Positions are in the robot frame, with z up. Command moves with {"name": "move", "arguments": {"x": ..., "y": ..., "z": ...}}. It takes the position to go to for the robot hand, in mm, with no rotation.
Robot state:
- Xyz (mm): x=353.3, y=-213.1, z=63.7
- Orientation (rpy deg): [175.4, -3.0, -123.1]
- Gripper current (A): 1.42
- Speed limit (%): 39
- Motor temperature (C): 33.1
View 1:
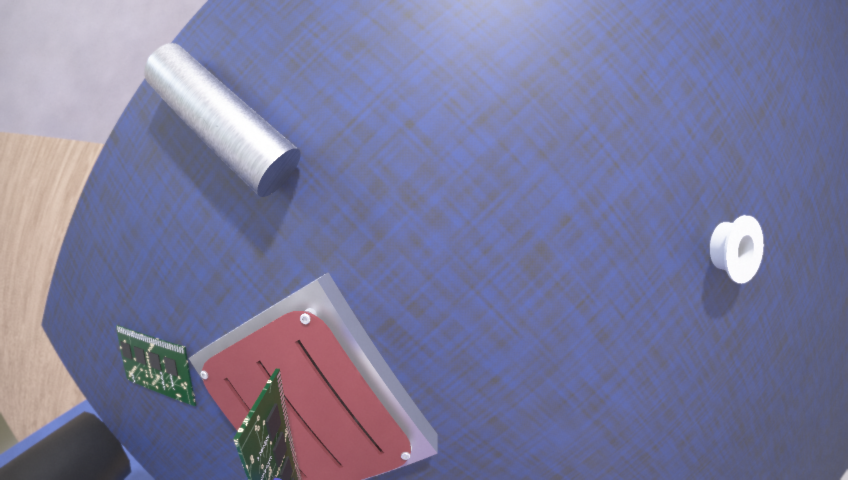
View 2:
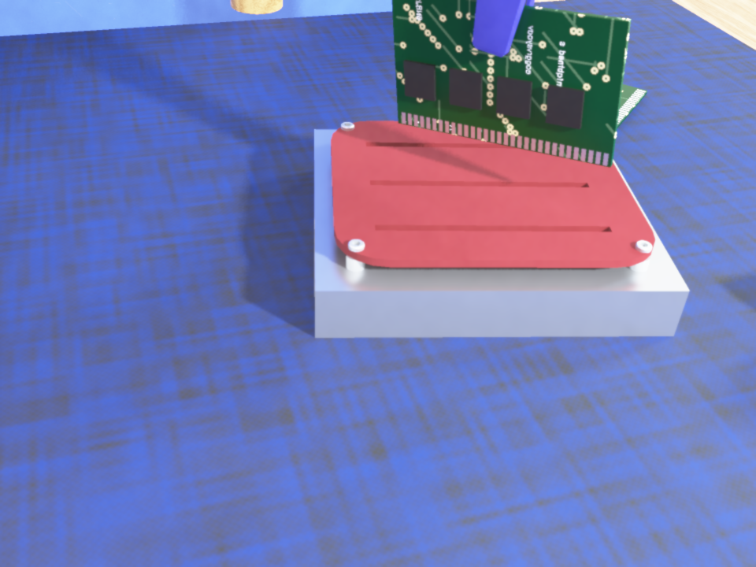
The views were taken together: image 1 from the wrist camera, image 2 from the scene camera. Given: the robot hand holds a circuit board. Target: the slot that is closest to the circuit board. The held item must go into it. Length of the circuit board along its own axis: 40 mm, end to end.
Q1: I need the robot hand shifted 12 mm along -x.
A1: {"name": "move", "arguments": {"x": 341.3, "y": -213.1, "z": 63.7}}
